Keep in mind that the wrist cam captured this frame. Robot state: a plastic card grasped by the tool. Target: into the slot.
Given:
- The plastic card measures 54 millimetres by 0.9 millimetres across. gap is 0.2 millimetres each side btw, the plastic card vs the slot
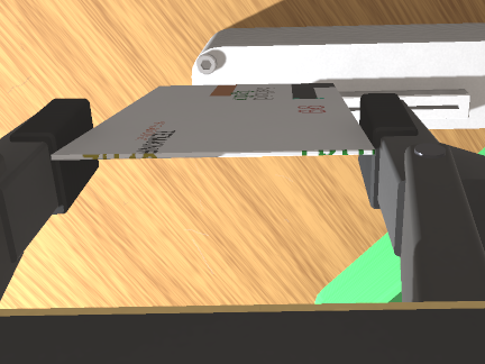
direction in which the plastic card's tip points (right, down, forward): [-0.01, -0.21, 0.98]
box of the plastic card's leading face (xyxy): [164, 82, 328, 88]
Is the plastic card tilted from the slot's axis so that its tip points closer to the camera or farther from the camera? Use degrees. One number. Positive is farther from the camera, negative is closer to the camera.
7
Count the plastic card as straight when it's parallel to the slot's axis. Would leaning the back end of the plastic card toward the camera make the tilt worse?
Yes
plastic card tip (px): (246, 85)
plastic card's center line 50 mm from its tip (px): (232, 115)
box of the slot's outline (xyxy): [299, 105, 456, 112]
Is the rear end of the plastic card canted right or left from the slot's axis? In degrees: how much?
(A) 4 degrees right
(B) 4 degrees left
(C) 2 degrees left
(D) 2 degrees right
D
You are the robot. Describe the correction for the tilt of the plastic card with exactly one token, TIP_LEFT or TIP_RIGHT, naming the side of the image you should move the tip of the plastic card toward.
TIP_RIGHT
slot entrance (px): (378, 108)
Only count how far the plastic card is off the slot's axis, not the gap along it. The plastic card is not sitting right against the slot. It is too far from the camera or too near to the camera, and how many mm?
Too near to the camera, by 17.0 mm.
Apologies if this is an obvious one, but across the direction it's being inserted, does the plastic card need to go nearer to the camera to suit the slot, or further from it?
further
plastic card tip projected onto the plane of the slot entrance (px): (248, 78)
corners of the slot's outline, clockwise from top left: (299, 108), (456, 105), (456, 108), (299, 112)
